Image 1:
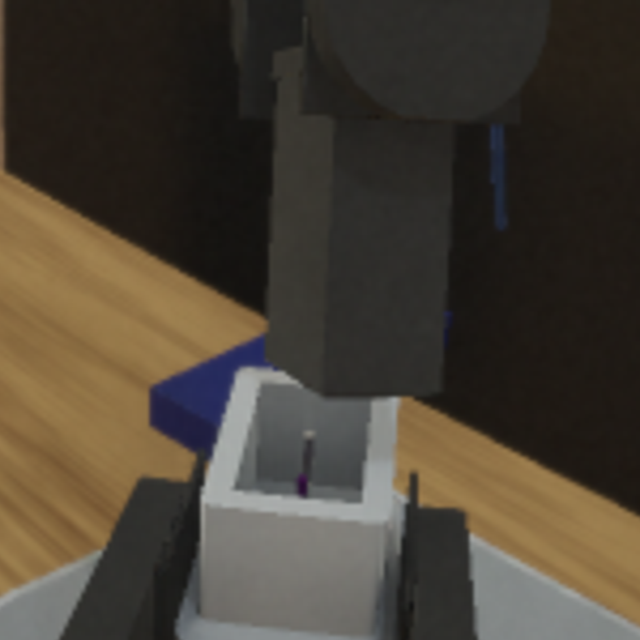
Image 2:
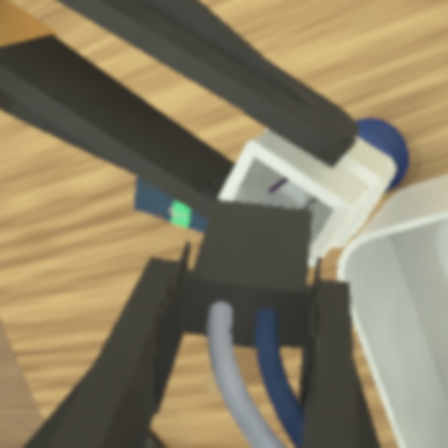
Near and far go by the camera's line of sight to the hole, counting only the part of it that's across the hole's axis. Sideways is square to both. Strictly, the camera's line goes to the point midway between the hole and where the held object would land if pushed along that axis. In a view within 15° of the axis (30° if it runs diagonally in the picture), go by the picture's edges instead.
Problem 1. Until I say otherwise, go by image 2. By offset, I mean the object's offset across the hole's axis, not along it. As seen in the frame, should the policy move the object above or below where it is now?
Above
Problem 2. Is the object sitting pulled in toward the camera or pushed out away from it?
Pushed out away from the camera, 2.3 mm.
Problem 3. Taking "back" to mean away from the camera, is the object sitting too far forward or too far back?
too far back
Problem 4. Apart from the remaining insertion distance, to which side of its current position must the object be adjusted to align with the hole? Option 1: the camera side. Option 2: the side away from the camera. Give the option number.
1
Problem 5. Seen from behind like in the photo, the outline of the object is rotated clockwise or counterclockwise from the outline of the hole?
counterclockwise
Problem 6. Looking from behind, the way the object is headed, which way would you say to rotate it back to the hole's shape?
Clockwise.
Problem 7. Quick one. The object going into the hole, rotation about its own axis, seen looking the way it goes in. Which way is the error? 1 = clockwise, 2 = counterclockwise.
2
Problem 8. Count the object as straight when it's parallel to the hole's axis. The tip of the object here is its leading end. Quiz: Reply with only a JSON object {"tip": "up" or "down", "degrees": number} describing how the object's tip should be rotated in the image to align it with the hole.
{"tip": "down", "degrees": 18}
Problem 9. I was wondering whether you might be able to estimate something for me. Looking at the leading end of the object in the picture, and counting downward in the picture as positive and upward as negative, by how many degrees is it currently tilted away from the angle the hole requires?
-18°
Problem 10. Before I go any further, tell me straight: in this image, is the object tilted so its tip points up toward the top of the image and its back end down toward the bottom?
Yes
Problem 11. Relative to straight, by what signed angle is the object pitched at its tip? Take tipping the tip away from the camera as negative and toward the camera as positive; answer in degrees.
-9°
